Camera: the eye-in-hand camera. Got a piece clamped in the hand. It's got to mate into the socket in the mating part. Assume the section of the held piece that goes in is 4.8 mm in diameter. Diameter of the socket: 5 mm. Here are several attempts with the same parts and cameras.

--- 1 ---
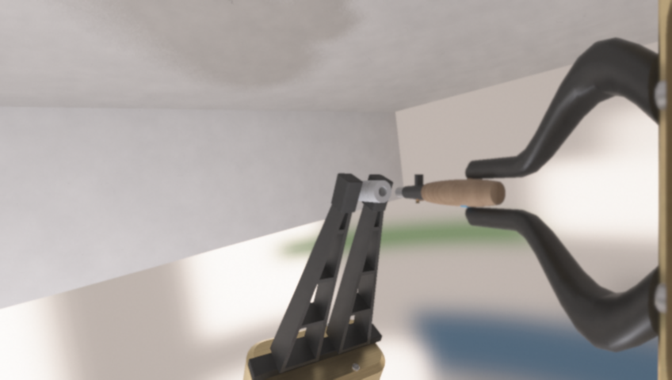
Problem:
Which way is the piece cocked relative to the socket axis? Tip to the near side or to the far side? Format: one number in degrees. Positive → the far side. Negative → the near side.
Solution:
4

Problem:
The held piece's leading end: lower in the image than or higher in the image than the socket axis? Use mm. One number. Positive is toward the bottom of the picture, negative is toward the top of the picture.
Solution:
0.0

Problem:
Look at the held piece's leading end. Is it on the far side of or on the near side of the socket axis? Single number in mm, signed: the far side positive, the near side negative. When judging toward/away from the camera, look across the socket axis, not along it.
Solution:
0.0

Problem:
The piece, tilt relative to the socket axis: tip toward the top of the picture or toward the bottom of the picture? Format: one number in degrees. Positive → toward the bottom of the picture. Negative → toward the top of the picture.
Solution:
1
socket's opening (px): (382, 191)

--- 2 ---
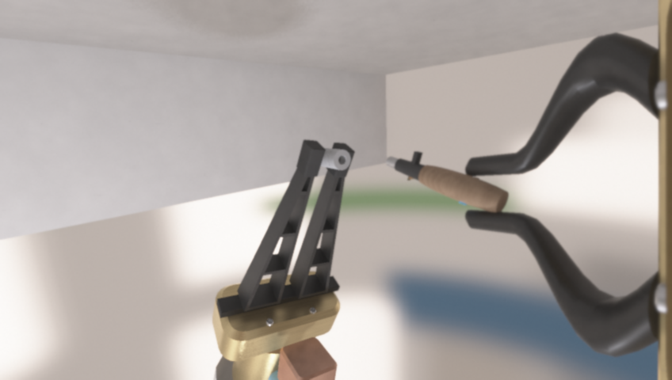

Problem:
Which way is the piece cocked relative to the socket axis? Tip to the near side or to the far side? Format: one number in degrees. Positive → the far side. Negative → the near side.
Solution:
-8

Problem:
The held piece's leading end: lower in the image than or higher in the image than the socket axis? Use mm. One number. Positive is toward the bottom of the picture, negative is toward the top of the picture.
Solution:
-2.6

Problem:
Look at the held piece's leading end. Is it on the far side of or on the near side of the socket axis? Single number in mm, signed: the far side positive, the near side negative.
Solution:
-1.7

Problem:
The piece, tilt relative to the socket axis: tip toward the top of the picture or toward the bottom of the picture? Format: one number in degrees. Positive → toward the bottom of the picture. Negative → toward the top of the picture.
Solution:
-10
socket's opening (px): (342, 160)

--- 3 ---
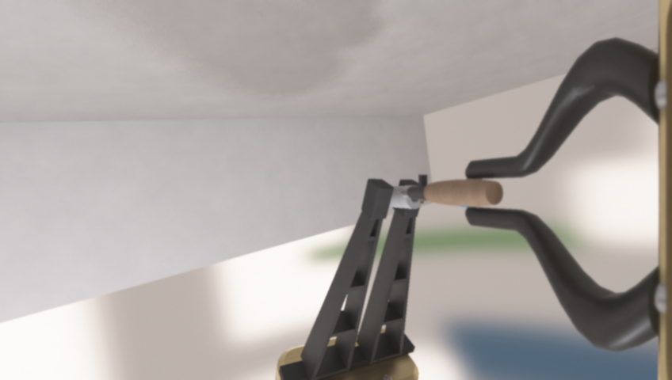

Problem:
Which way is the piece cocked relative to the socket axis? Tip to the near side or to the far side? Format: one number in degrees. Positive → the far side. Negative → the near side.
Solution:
5

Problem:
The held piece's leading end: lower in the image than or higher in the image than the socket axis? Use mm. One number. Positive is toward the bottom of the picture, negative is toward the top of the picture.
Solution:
-2.2

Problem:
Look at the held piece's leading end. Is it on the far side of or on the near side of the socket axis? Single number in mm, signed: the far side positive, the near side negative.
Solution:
-6.3

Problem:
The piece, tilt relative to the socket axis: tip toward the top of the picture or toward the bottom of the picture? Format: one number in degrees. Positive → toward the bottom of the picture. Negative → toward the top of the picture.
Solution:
0
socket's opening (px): (415, 197)

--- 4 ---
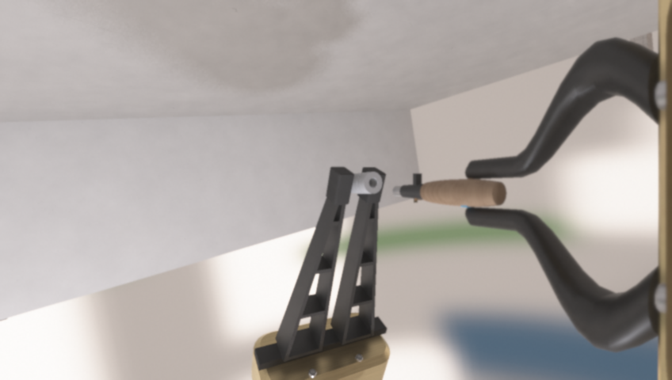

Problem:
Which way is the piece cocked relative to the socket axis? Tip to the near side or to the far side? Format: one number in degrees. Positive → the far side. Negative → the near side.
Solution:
-3

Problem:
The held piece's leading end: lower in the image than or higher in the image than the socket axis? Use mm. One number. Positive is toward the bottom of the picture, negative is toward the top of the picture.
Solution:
4.2

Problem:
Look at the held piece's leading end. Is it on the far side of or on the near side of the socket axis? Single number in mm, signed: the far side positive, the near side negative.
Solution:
0.9

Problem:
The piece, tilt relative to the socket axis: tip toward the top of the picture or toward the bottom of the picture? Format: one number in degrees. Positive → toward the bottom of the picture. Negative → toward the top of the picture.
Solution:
-1
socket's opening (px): (373, 182)

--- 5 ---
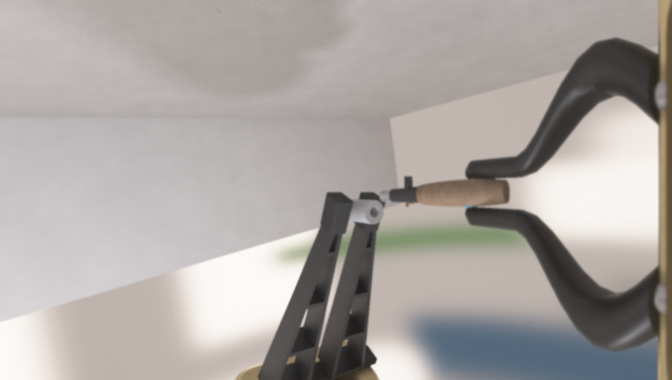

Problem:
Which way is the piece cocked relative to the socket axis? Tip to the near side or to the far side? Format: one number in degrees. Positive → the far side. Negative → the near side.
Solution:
-13

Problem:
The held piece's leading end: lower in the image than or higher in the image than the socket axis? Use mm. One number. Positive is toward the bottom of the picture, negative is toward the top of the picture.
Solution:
-7.5

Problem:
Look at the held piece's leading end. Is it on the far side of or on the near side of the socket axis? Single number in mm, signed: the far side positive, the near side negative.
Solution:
-2.8

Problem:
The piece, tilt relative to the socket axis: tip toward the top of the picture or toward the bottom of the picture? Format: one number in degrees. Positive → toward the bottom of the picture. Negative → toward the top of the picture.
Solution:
3
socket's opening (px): (374, 212)

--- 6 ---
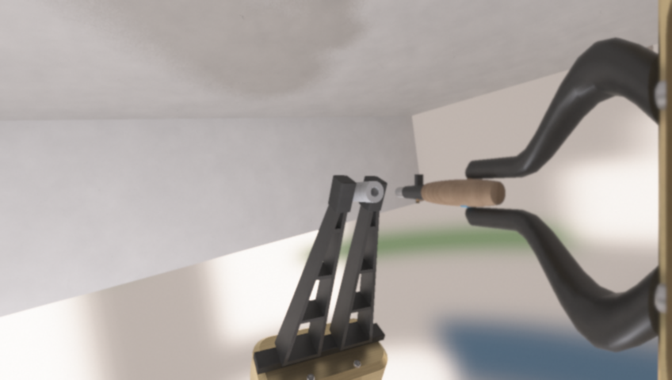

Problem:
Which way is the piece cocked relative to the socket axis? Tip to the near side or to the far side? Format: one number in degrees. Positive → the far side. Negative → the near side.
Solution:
0

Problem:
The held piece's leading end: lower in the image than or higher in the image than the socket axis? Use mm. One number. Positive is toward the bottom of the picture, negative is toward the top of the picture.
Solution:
0.0

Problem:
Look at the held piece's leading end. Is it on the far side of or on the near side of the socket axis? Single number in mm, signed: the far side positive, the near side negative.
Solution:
0.0

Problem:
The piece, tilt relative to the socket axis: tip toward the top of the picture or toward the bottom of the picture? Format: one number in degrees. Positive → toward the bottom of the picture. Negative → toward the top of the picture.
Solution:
0
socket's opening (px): (374, 191)

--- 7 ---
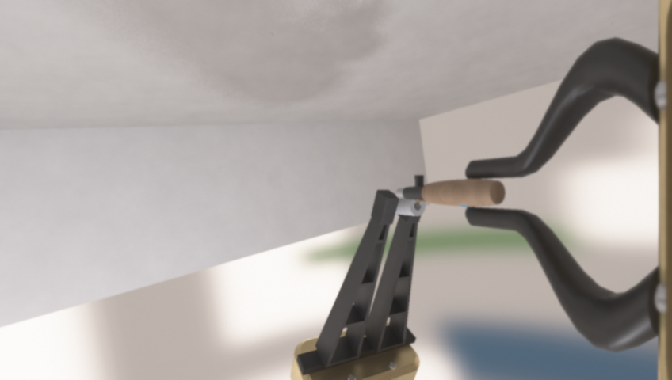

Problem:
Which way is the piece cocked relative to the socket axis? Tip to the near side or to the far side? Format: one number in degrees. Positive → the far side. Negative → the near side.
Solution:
0

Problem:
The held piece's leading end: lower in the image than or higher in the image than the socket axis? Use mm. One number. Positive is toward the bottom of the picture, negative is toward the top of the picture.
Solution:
-6.2

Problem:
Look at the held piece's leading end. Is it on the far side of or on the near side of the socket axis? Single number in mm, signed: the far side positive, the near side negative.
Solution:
-28.6

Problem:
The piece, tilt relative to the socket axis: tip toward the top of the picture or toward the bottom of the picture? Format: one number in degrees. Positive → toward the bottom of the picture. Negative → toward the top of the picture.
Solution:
0
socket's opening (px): (417, 206)

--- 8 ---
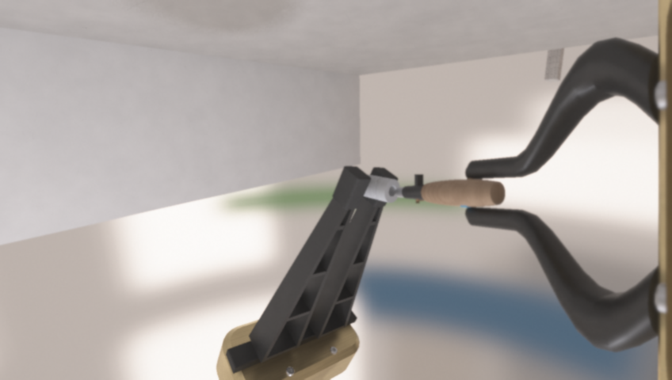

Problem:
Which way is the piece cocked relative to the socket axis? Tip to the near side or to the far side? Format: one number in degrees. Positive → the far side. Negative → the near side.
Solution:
15

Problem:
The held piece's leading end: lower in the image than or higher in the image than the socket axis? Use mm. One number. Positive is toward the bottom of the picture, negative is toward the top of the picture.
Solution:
-0.2

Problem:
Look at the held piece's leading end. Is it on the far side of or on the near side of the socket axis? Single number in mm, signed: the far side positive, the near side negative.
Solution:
1.1

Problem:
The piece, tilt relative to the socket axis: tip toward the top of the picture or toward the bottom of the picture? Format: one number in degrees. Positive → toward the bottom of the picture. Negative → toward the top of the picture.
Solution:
8
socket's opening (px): (392, 191)
